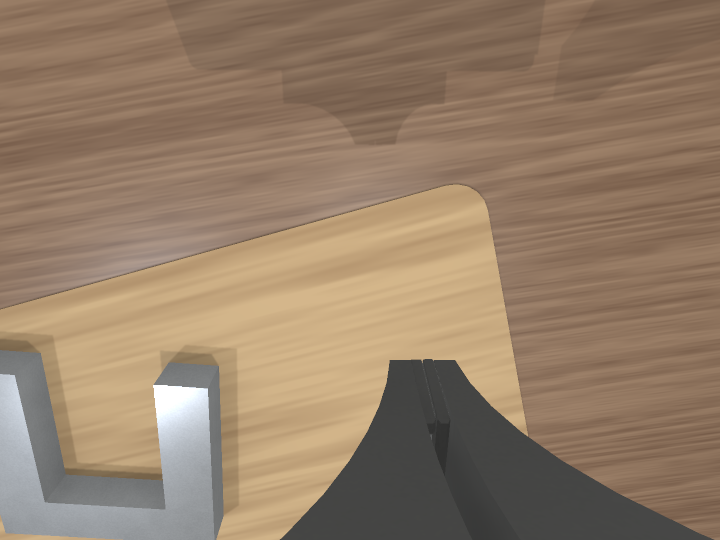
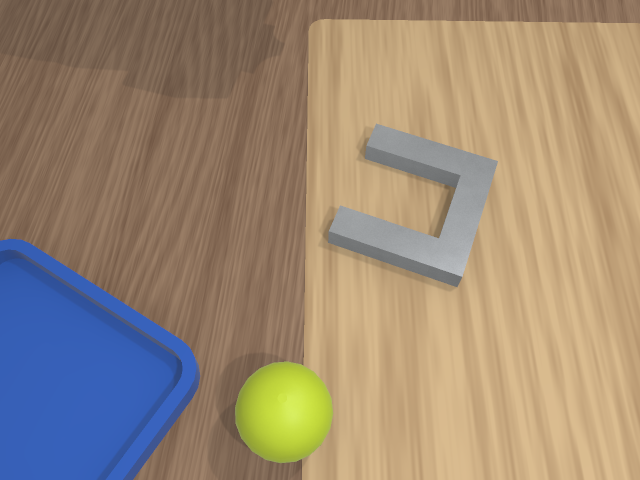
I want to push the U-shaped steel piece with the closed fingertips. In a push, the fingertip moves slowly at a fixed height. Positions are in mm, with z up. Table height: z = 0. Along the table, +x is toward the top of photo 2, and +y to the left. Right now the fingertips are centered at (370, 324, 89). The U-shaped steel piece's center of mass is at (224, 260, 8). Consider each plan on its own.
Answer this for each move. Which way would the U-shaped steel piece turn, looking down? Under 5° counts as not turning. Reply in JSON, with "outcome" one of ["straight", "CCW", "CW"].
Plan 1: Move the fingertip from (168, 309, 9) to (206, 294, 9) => {"outcome": "CW"}
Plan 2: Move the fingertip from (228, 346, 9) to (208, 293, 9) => {"outcome": "CCW"}
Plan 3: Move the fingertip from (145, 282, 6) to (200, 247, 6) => {"outcome": "CCW"}
